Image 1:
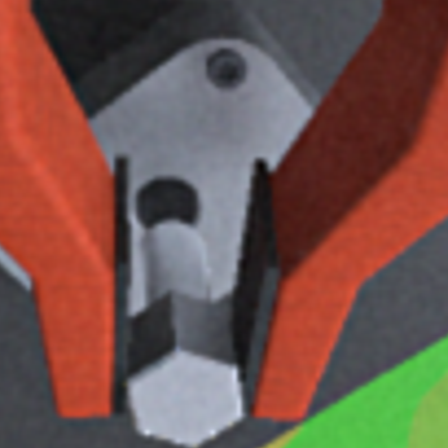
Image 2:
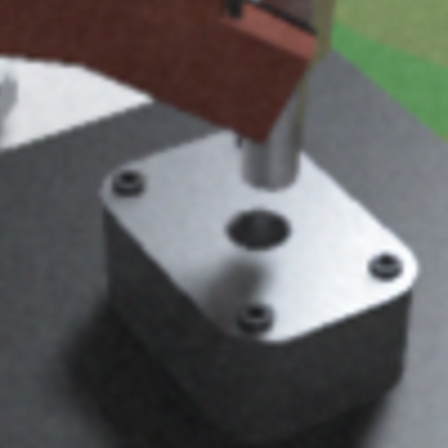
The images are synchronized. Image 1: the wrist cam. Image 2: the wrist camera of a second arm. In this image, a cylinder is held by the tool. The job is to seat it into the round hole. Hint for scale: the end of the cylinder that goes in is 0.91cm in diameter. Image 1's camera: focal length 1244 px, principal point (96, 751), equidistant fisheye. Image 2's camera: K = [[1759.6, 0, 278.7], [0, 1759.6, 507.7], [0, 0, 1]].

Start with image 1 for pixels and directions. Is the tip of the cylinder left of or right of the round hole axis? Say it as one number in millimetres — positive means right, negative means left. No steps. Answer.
0.1
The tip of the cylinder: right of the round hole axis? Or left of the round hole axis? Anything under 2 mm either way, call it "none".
none
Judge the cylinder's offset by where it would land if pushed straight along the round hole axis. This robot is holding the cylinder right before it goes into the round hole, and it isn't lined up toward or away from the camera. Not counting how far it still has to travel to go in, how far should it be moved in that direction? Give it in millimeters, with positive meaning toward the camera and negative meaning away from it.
+1.5 mm
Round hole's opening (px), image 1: (165, 208)
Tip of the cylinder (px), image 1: (171, 250)
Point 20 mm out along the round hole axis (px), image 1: (172, 274)
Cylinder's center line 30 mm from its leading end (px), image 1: (183, 379)
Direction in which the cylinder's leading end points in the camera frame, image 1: [0.00, -0.81, 0.59]
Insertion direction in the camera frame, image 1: [0.00, -0.78, 0.63]
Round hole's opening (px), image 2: (258, 229)
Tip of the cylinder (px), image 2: (269, 173)
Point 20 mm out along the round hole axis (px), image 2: (260, 121)
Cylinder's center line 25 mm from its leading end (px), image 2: (281, 28)
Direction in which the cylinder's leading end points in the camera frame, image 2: [-0.07, 0.68, 0.73]
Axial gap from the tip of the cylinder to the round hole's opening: 10.5 mm
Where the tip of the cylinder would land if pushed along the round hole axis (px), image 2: (267, 229)
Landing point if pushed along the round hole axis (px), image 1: (167, 216)
